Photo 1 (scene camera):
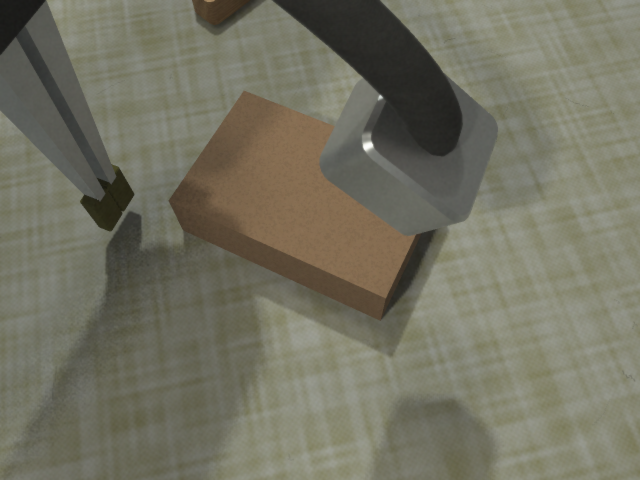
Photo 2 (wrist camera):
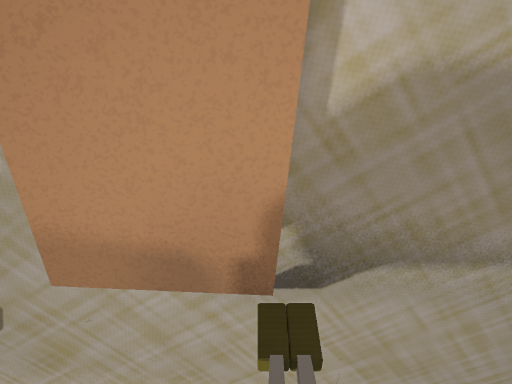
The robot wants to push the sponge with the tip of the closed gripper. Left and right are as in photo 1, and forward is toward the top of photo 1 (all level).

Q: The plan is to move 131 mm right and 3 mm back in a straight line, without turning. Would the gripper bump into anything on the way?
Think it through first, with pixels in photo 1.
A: Path of the gripper's tip: [117, 210] to [409, 214]
Height above the table: 10 mm to 10 mm
After 27 mm, a finger hits the sponge at [169, 200].
Answer: Yes.
